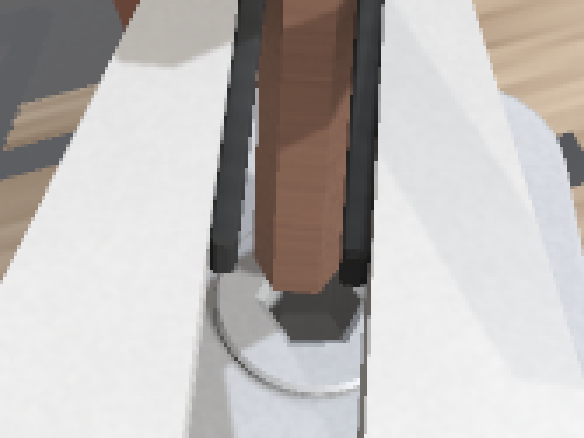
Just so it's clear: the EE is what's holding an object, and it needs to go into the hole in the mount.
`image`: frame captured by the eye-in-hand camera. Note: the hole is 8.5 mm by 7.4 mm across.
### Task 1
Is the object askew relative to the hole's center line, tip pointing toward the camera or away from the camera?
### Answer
Toward
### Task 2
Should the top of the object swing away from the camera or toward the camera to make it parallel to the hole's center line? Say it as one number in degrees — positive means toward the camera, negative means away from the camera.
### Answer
5
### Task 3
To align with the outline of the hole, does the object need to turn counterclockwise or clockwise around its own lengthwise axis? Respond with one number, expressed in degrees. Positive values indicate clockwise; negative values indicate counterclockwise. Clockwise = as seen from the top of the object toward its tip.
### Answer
-7
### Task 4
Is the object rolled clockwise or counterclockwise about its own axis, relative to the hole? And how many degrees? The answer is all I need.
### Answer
7° clockwise
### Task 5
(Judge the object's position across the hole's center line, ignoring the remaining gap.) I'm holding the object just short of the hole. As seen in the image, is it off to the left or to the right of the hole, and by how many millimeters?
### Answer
To the left, 1.6 mm
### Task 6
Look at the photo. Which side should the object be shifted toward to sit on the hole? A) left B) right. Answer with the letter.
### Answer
B
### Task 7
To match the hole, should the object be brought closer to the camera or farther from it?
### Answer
Closer
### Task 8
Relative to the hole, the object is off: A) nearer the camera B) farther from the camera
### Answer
B
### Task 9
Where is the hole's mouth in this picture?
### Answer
(313, 297)
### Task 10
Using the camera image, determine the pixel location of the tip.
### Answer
(297, 262)
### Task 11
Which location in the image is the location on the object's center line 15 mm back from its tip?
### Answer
(303, 148)
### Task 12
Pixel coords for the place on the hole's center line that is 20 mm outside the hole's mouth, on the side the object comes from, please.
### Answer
(327, 164)
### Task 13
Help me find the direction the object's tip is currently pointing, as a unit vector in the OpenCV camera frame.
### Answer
[0.00, 0.77, 0.63]
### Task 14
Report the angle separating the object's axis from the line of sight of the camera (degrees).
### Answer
37
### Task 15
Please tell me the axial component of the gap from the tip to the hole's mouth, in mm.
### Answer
1.4
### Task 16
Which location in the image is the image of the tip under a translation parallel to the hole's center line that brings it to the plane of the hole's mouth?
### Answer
(297, 270)
